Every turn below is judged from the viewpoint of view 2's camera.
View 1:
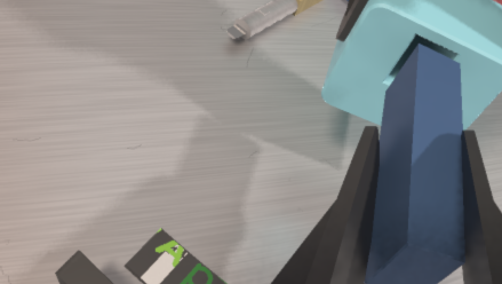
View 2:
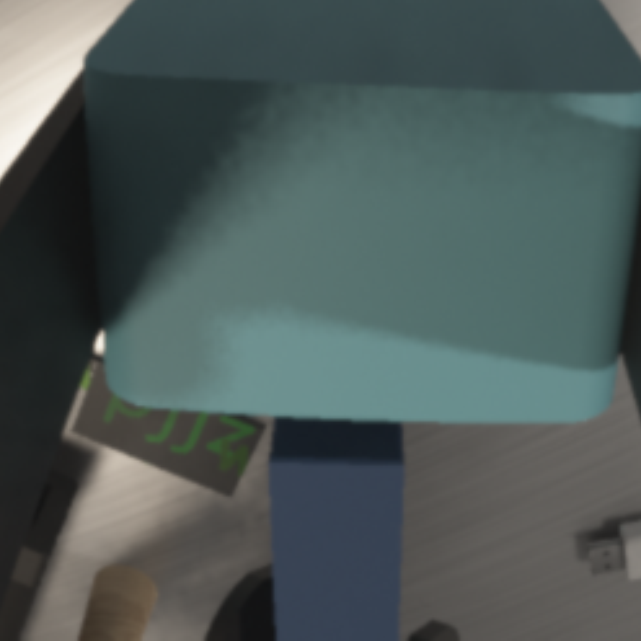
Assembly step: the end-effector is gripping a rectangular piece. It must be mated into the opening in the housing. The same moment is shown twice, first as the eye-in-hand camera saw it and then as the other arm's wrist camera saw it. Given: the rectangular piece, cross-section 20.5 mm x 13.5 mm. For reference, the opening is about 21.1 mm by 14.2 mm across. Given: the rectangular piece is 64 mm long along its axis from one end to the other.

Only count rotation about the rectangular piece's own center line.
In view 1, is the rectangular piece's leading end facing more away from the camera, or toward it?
Away

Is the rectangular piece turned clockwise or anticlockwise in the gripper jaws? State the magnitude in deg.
Anticlockwise, 28°

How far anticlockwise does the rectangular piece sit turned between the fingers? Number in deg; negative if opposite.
28
